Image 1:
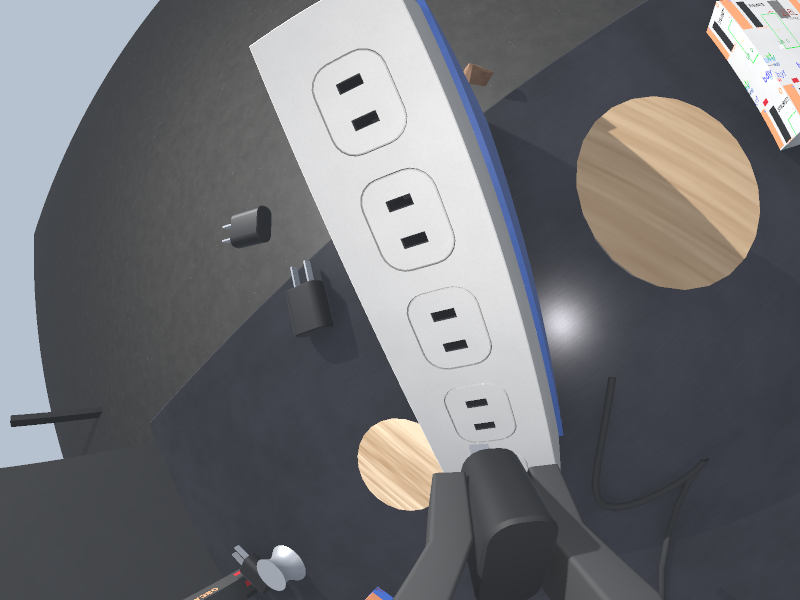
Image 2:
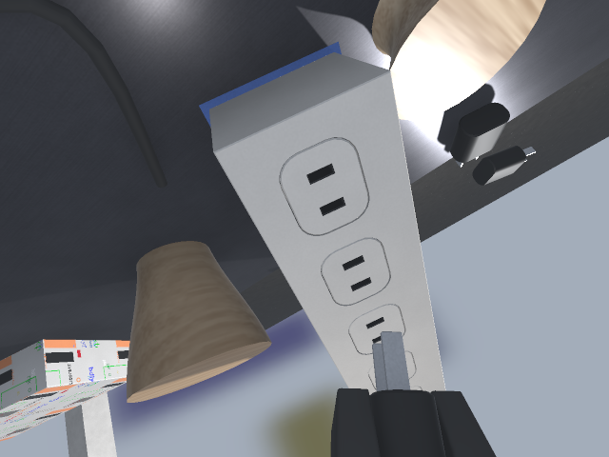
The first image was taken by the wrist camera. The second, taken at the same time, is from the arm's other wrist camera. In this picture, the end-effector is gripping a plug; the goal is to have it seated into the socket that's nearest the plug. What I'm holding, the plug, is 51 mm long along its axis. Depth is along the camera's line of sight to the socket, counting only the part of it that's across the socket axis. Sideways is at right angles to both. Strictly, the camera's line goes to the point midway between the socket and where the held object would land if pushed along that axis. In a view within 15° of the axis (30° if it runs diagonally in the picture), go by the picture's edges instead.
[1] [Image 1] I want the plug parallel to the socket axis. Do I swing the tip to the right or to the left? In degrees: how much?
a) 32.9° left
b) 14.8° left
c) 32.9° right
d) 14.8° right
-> d

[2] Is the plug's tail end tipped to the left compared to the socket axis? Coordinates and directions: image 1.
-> no

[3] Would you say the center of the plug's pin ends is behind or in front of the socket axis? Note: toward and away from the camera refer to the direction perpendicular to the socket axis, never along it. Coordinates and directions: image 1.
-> in front

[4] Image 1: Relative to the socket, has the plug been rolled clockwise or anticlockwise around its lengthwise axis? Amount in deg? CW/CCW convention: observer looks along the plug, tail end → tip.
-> clockwise, 19.7°

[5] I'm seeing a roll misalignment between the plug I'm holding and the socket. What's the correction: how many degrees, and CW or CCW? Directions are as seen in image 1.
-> 19.7° CCW

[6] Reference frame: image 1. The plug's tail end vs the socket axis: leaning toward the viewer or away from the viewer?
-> toward

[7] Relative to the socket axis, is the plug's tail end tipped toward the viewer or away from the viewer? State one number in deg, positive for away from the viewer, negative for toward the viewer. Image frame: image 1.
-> -21.8

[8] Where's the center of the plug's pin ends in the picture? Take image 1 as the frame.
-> [476, 462]

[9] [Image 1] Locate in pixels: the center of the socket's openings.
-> [480, 415]

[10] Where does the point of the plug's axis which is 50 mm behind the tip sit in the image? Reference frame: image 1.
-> [515, 564]

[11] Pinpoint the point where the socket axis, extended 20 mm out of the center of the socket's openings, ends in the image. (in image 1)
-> [475, 452]

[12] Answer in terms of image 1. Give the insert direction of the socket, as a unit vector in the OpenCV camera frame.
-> [0.26, -0.44, 0.86]

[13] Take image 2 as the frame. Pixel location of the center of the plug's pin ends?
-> [385, 338]

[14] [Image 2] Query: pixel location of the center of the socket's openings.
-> [357, 274]

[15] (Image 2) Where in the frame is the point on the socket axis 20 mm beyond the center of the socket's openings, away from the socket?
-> [380, 312]

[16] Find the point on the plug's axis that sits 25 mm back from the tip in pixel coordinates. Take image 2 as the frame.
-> [397, 427]

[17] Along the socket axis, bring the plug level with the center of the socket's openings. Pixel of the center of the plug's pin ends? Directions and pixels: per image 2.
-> [354, 281]

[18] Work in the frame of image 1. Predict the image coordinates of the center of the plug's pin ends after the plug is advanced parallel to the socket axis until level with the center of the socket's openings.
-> [484, 408]
